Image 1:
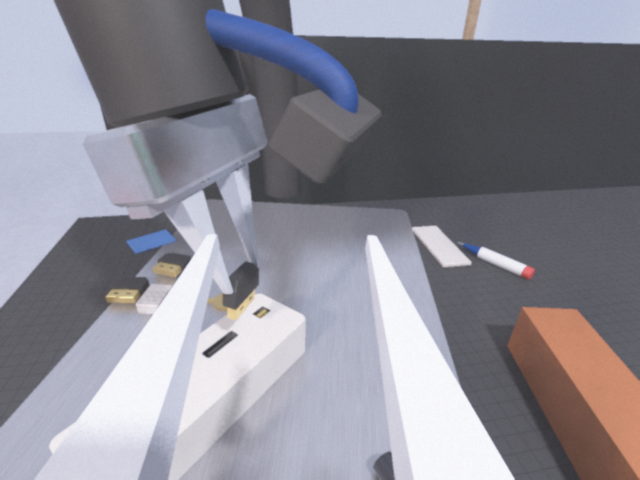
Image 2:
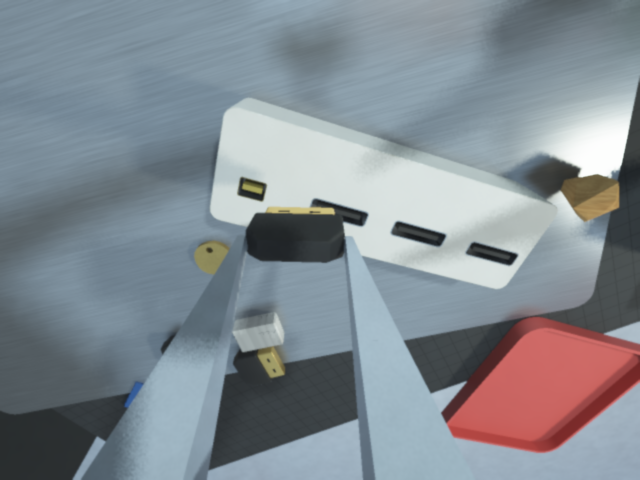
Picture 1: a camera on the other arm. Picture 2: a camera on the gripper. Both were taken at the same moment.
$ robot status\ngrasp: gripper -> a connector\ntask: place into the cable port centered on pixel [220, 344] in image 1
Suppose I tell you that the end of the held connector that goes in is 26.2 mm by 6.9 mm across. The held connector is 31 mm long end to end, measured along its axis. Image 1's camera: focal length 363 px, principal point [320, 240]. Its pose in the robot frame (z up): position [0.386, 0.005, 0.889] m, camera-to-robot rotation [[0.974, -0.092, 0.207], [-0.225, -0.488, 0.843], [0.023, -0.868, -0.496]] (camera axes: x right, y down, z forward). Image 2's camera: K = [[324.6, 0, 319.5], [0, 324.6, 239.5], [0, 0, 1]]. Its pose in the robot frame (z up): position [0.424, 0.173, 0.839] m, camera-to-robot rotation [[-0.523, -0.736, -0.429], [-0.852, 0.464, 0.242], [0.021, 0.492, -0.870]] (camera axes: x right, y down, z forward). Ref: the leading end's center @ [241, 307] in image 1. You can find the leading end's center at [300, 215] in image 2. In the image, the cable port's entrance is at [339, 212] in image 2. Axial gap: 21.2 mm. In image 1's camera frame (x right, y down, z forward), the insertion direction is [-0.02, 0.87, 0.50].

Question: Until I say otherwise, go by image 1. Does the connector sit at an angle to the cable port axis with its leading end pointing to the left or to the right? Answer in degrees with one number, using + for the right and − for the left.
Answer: -5
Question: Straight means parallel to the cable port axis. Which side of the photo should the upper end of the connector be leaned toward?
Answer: The left.
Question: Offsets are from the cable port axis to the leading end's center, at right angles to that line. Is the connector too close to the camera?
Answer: No.
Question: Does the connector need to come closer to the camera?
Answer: Yes.
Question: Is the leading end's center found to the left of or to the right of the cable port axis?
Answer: Right
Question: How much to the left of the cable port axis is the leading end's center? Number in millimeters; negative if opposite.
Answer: -17
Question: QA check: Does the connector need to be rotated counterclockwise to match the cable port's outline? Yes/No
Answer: No
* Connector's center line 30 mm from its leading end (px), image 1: [241, 271]
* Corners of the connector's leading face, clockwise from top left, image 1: [246, 295], [255, 298], [235, 321], [226, 317]
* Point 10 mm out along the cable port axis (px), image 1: [218, 333]
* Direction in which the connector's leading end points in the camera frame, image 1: [-0.10, 0.87, 0.49]
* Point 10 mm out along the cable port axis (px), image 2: [340, 222]
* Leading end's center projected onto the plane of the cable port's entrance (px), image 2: [301, 195]
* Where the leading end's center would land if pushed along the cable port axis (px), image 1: [244, 330]
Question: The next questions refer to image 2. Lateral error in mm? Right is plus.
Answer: -16 mm
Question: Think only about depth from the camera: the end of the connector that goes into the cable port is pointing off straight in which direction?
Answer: Away from the camera
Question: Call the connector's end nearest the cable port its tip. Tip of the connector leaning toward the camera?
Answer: No
